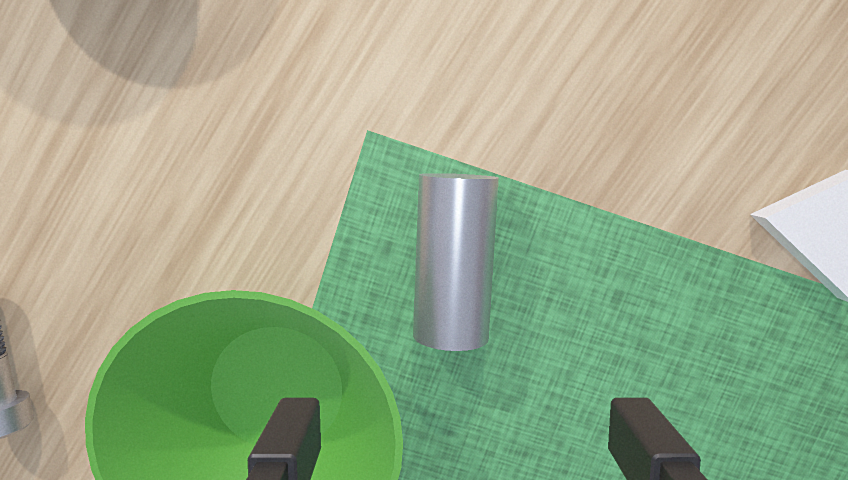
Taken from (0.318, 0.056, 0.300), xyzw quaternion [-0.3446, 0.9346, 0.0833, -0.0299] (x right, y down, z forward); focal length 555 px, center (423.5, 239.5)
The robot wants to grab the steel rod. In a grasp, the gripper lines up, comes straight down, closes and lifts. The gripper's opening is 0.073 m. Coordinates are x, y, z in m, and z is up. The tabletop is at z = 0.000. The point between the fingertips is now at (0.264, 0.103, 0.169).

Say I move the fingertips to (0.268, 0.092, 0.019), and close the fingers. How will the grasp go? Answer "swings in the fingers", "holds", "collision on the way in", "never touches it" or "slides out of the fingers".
holds
